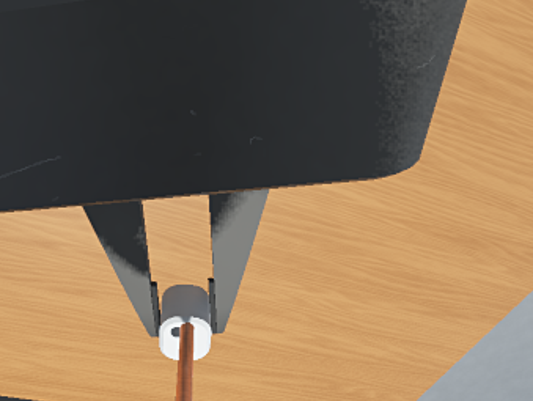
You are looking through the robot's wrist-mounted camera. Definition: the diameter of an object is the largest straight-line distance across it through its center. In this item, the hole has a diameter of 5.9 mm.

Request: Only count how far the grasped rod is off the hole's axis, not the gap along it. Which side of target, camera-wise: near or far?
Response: Near.
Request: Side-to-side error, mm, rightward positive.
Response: 3.7 mm
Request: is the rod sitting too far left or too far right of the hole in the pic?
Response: too far right
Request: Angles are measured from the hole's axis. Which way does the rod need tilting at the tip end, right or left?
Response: Left
